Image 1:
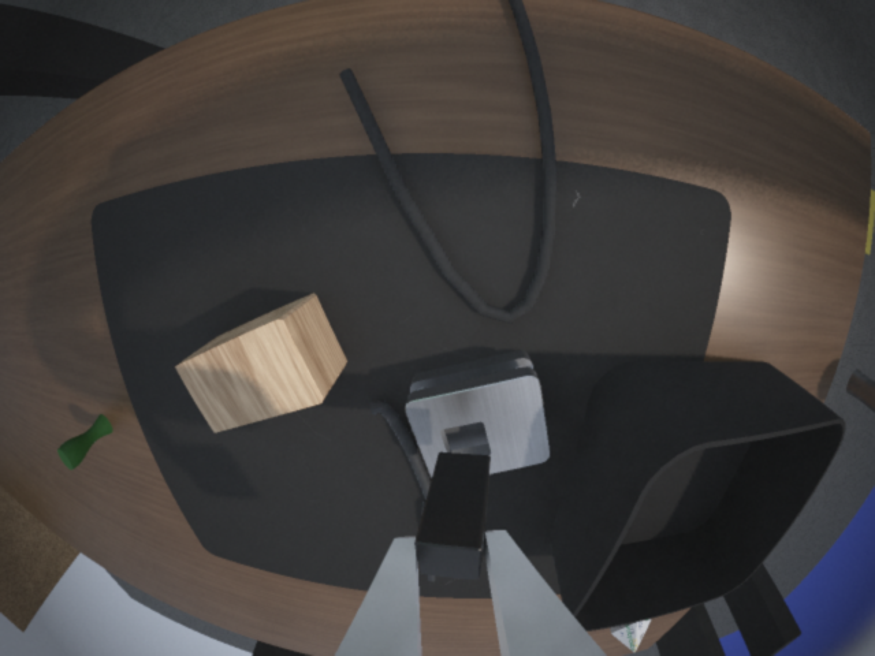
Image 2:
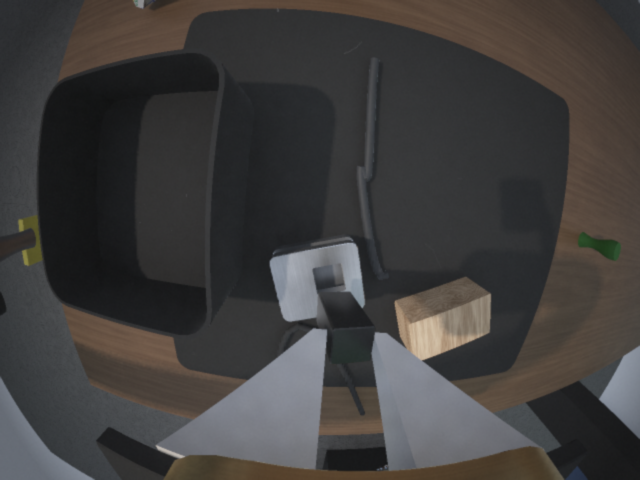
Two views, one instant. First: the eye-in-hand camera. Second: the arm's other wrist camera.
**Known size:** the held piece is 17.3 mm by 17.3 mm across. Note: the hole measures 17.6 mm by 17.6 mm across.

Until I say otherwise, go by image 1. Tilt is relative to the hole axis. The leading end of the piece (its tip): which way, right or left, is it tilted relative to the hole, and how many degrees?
Right, 7°
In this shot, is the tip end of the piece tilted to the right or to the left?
It's tilted to the right.
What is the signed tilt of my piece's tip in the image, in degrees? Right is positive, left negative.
7°
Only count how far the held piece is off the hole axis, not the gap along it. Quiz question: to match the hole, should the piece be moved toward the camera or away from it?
Away from it
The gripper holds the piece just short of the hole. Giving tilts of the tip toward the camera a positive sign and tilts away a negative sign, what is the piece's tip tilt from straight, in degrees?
+2°
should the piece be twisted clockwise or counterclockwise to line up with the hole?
counterclockwise
